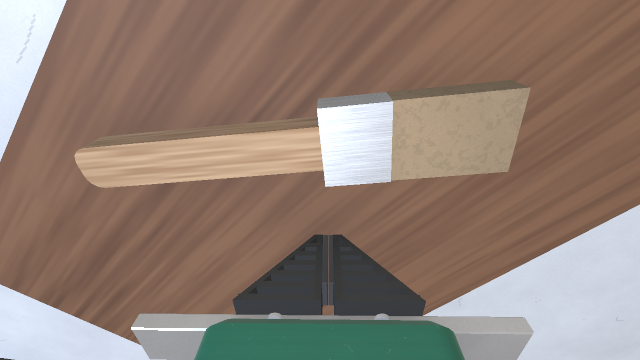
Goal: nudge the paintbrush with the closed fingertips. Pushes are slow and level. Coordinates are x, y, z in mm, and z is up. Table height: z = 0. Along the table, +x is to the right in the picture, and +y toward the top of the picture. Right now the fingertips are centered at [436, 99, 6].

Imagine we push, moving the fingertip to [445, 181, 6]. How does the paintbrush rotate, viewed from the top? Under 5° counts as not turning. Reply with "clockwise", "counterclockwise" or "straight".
counterclockwise

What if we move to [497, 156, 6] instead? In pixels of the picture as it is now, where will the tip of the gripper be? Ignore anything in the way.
[489, 138]
